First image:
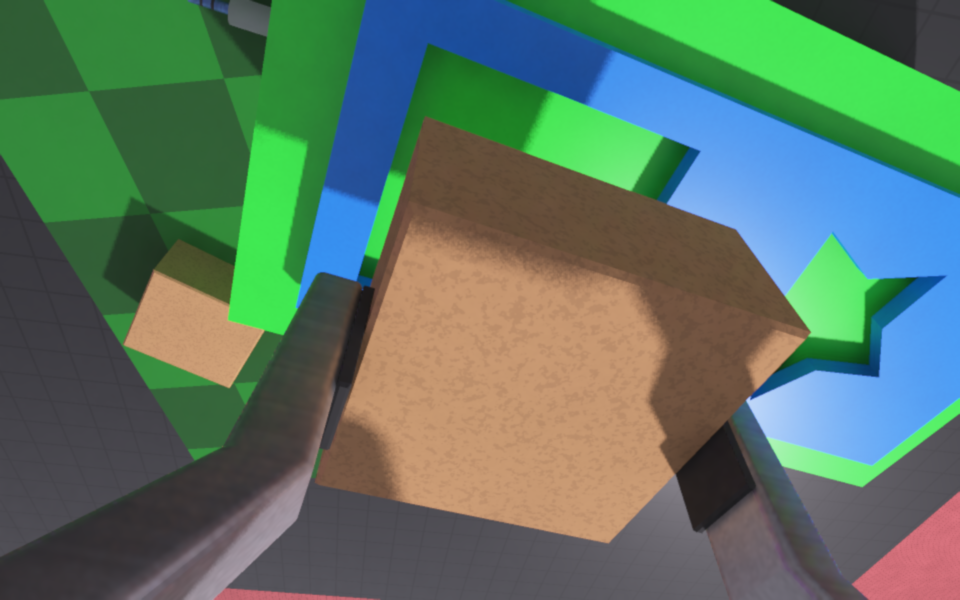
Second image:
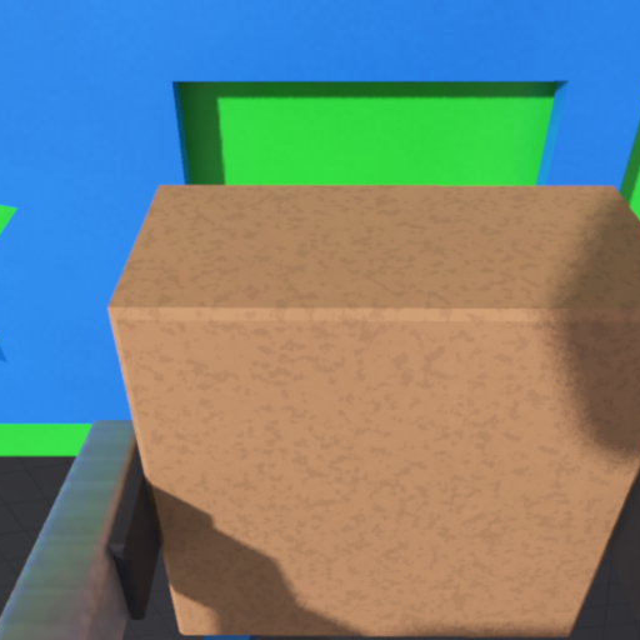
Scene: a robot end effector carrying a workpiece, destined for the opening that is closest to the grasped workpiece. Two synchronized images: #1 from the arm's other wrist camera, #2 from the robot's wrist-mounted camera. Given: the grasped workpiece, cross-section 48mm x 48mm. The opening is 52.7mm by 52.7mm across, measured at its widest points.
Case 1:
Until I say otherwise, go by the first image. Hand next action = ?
It's lined up and straight, so slide it straight in.

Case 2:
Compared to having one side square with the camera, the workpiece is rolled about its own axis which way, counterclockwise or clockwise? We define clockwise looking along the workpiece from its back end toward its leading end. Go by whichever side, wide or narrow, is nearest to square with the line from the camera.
clockwise
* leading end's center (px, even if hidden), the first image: (522, 302)
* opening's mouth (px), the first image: (513, 224)
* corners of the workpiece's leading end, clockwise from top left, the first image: (429, 121), (727, 229), (584, 423), (349, 363)
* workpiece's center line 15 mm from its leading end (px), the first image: (529, 366)
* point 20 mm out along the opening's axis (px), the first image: (519, 282)
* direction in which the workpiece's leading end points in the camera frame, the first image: [-0.01, -0.61, 0.79]
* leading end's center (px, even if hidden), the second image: (373, 360)
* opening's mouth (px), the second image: (361, 255)
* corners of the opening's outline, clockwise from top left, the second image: (171, 81), (568, 80), (502, 384), (209, 384)
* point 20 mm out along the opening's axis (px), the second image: (369, 330)
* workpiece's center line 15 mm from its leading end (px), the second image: (381, 442)
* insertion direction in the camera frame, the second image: [0.00, -0.63, 0.77]
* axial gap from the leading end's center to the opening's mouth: 26.1 mm
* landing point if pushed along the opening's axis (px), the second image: (362, 257)
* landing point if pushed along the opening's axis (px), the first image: (513, 223)

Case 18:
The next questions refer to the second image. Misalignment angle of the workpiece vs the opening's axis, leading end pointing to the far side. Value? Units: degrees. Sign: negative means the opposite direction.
0.1
